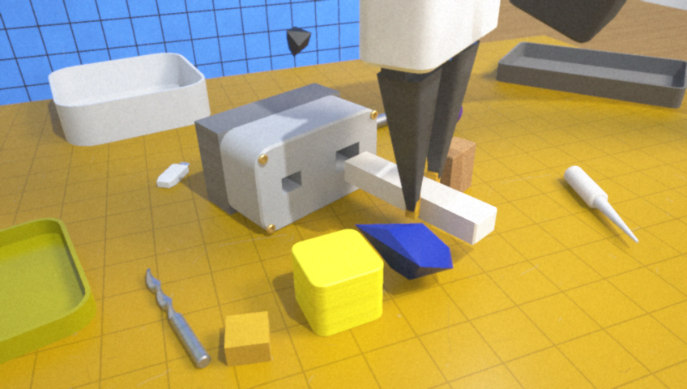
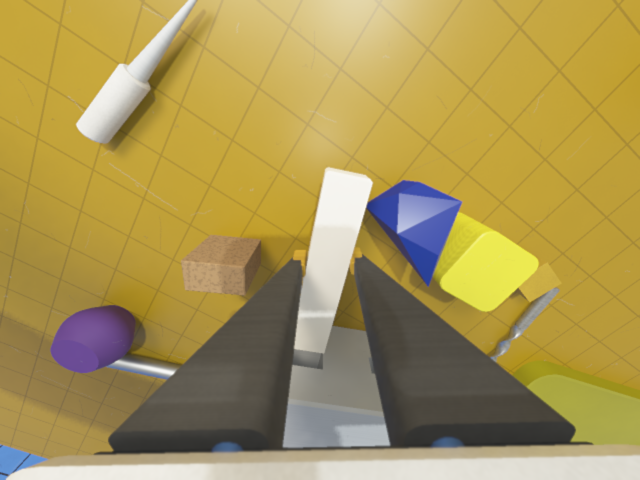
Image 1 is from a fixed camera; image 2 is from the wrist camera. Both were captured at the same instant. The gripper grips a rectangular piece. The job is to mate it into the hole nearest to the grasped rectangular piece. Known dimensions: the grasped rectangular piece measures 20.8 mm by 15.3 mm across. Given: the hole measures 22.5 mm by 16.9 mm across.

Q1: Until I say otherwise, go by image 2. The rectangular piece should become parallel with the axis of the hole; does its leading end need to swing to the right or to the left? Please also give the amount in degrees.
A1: 0°

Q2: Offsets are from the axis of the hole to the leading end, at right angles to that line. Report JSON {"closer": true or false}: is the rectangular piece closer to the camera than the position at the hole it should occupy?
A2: {"closer": false}

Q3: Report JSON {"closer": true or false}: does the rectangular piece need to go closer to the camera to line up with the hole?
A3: {"closer": true}

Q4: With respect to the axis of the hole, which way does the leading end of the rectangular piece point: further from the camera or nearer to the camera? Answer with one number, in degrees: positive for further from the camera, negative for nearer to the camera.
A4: 0

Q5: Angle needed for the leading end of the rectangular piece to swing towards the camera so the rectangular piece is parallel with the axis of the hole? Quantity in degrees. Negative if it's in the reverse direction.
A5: 0

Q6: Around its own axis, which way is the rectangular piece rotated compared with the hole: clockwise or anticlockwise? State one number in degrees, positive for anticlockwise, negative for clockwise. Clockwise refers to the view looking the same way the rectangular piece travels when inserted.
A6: 0

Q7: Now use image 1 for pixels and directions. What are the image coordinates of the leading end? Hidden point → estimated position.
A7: (354, 165)

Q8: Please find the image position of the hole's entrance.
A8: (347, 157)

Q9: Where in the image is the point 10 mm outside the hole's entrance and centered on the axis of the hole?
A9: (358, 162)

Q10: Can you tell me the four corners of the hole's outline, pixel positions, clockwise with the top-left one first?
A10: (335, 151), (359, 141), (359, 162), (336, 173)

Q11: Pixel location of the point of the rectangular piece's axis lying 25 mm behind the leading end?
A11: (380, 177)

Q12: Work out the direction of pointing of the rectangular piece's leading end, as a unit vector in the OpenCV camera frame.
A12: [-0.69, -0.36, 0.63]

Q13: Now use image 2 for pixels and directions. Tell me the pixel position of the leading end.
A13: (307, 342)

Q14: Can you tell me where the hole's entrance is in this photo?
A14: (305, 354)

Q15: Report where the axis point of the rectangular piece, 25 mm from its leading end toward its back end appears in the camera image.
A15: (314, 311)

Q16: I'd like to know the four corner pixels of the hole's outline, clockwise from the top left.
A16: (289, 341), (322, 346), (322, 369), (285, 363)

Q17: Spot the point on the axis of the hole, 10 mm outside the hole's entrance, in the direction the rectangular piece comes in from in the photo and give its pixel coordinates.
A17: (308, 343)

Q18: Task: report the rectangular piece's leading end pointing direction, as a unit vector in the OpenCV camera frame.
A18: [-0.20, 0.90, 0.38]

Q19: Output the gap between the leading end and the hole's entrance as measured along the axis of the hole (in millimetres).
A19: 6.5

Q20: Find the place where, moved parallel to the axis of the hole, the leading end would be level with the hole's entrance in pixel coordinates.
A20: (305, 349)

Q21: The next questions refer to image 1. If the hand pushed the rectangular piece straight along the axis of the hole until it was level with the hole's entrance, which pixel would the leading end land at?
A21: (348, 162)
